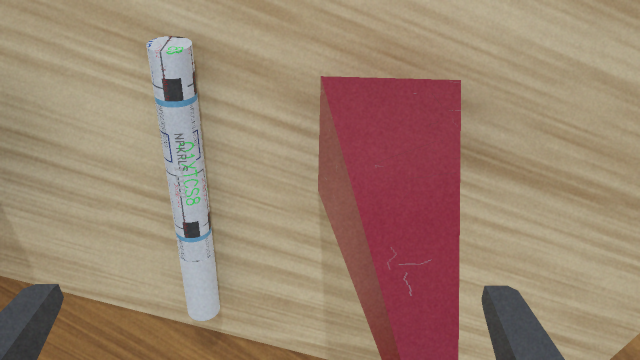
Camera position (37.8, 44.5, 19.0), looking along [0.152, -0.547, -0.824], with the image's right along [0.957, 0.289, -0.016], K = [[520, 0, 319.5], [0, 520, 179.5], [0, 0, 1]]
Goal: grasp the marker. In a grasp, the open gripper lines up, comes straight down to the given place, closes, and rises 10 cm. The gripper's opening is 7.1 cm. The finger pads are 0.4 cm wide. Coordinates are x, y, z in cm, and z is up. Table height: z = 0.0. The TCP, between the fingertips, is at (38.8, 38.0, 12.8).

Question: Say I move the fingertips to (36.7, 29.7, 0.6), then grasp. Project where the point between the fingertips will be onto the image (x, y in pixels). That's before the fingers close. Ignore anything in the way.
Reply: (205, 200)

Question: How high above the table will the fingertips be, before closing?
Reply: 0.6 cm

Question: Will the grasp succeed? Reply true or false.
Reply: true
